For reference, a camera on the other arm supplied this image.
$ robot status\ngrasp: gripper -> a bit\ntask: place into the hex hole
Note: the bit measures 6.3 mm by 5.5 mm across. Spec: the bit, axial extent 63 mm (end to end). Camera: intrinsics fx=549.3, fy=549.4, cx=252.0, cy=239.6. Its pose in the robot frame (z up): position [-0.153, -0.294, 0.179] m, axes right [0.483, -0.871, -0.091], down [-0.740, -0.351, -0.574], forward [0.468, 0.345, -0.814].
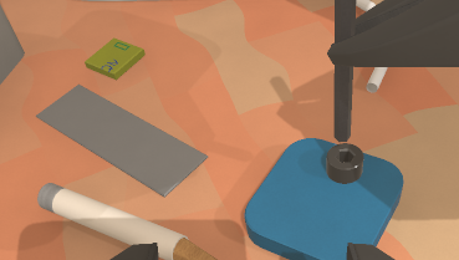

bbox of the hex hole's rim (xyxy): [336, 149, 353, 161]
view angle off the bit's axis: 44°

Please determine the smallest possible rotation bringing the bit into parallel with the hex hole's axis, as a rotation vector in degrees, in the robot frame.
[1, 2, 0]

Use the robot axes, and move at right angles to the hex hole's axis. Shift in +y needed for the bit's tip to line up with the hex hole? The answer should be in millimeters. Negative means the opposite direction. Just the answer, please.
-1.7
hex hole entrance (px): [345, 155]

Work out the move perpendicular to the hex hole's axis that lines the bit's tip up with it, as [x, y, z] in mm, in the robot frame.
[0.1, -1.7, 0.0]

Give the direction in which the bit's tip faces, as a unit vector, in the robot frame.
[0.04, -0.01, -1.00]
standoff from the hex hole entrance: 9.4 mm
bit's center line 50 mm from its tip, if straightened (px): [349, 18]
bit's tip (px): [342, 137]
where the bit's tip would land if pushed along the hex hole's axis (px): [341, 154]
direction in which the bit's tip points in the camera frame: [0.12, 0.55, 0.83]
